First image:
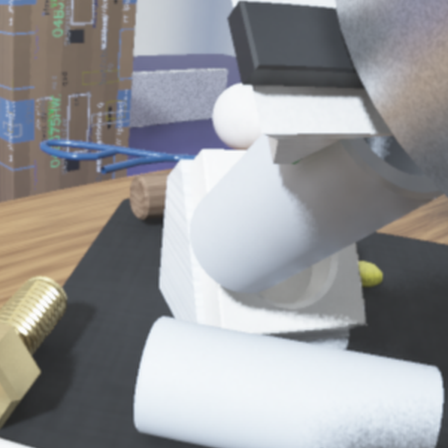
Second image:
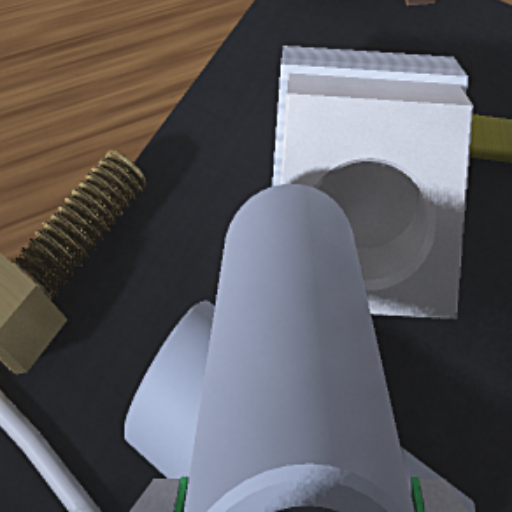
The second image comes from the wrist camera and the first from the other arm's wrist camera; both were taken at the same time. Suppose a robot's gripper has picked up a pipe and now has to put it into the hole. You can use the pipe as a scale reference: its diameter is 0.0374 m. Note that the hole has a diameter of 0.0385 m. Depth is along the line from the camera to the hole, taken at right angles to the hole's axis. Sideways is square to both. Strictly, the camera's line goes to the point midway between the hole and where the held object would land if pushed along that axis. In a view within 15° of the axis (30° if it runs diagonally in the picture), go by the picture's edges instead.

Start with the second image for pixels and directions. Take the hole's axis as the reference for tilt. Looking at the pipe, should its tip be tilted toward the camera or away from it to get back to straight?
toward
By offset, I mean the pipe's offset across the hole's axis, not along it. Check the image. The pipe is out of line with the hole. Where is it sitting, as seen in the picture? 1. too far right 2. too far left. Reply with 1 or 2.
2
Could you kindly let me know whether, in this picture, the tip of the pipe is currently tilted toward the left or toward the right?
The tip is tilted toward the left.
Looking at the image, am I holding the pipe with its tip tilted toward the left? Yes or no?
Yes
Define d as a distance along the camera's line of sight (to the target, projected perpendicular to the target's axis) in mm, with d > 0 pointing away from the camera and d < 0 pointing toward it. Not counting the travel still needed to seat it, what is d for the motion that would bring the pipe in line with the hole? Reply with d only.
4.9
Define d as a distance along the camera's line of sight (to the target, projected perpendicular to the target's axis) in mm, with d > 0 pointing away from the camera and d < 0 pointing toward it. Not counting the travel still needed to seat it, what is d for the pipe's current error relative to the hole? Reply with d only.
-4.9
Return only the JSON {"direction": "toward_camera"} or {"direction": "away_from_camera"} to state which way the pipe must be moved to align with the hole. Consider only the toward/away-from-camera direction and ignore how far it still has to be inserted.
{"direction": "away_from_camera"}
